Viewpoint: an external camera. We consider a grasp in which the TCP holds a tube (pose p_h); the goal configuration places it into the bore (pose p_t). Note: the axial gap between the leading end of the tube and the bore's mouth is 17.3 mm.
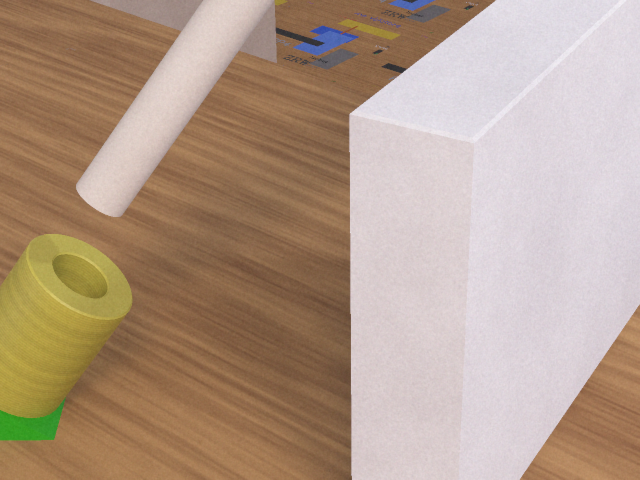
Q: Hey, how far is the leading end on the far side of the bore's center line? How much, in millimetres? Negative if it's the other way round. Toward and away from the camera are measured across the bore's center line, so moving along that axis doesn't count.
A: 1.1
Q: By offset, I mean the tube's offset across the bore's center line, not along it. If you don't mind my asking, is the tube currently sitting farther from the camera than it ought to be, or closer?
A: farther
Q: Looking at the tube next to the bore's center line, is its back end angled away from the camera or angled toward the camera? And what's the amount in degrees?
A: 7° away
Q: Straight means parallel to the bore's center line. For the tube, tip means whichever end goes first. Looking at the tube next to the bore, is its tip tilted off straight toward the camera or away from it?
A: Its tip is tilted off toward the camera.
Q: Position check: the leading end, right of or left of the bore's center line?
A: left
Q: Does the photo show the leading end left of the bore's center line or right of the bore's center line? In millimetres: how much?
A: 5.9 mm left
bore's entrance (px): [81, 274]
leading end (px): [99, 199]
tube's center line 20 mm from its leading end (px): [151, 125]
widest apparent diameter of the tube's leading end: 55 px
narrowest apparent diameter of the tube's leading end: 20 px
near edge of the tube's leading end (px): [93, 207]
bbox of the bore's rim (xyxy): [53, 252, 108, 297]
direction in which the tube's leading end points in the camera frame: [-0.58, 0.75, 0.31]
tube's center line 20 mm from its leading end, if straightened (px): [148, 128]
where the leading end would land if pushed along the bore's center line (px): [59, 257]
